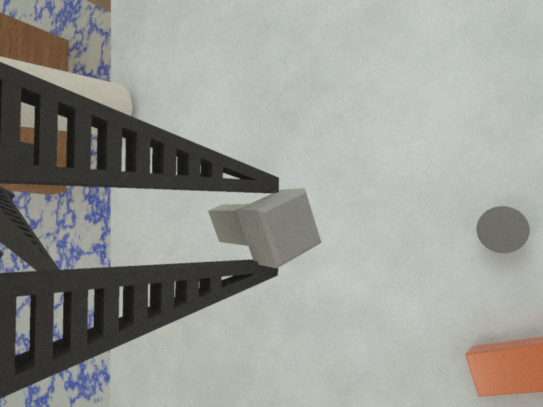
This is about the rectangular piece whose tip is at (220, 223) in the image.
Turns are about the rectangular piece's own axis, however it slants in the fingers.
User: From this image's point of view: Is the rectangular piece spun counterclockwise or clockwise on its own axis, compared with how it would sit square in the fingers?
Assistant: counterclockwise
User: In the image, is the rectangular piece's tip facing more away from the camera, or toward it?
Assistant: away
